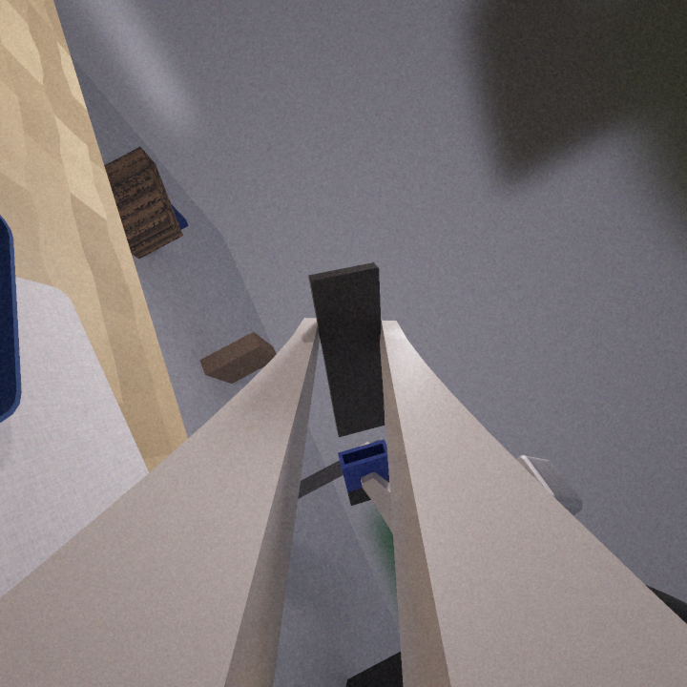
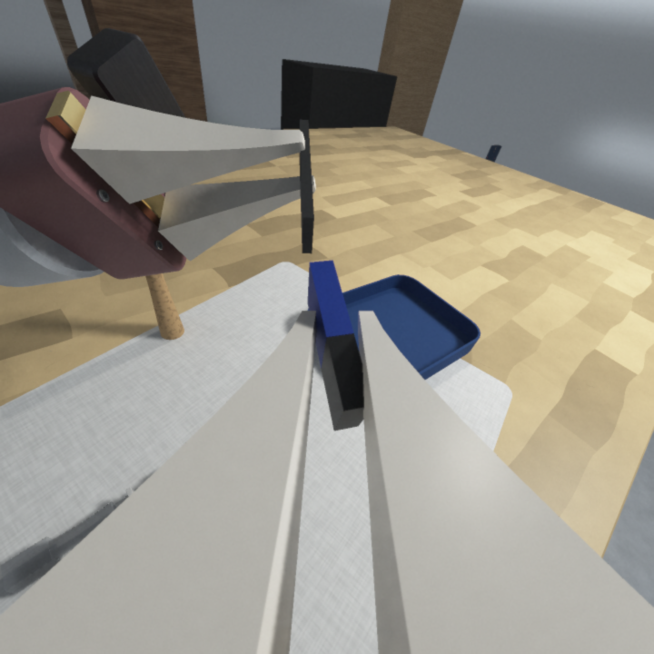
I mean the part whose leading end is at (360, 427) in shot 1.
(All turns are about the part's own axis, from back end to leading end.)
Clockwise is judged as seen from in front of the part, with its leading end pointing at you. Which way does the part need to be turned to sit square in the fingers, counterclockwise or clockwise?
counterclockwise

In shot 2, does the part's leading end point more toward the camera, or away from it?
toward

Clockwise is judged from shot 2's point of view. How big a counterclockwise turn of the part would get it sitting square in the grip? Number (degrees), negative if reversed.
+15.5

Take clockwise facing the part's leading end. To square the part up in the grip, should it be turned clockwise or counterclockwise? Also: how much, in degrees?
15.5° counterclockwise

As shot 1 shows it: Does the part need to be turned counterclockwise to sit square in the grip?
no
